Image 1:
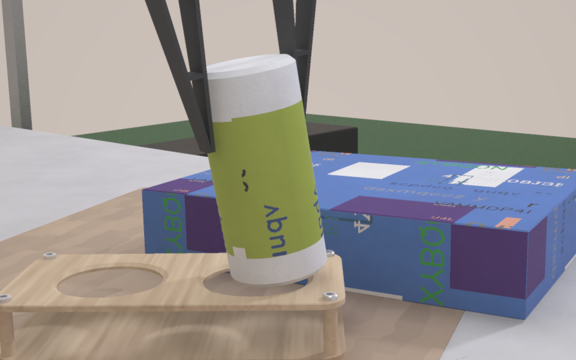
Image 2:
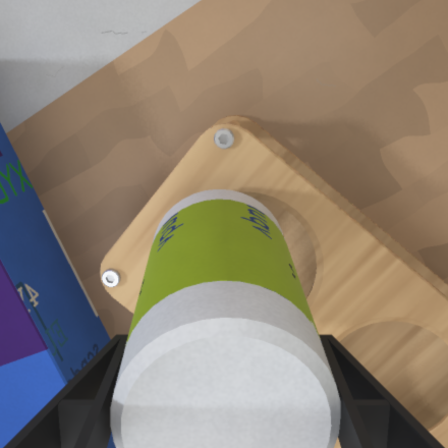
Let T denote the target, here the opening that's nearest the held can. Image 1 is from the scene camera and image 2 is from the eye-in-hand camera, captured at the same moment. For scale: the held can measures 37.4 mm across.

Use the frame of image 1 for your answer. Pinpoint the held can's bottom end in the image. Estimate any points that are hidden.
(279, 269)

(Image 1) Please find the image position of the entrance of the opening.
(255, 277)

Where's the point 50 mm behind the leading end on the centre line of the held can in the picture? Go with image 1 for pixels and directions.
(257, 143)

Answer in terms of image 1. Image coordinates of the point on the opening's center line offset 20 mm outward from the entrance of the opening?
(254, 226)

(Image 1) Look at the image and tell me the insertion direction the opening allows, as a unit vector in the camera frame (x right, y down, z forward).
[0.02, 0.98, 0.19]

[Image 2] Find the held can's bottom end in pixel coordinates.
(218, 251)

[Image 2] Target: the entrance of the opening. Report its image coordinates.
(246, 266)

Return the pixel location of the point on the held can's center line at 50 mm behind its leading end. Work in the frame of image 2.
(222, 337)

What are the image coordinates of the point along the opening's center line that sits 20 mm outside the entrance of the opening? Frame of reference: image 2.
(238, 293)

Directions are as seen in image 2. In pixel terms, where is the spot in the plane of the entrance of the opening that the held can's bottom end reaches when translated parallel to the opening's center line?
(220, 248)

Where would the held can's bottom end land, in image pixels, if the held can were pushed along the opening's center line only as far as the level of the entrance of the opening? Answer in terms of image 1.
(279, 276)

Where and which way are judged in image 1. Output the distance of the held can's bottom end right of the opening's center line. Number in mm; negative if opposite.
9

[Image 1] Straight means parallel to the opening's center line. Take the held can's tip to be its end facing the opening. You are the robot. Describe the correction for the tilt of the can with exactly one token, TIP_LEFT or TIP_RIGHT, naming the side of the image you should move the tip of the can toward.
TIP_LEFT

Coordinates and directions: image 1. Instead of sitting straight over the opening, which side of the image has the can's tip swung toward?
Right

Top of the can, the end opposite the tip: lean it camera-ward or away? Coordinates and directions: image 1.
Away

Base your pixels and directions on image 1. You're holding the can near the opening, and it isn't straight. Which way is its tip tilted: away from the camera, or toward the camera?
away
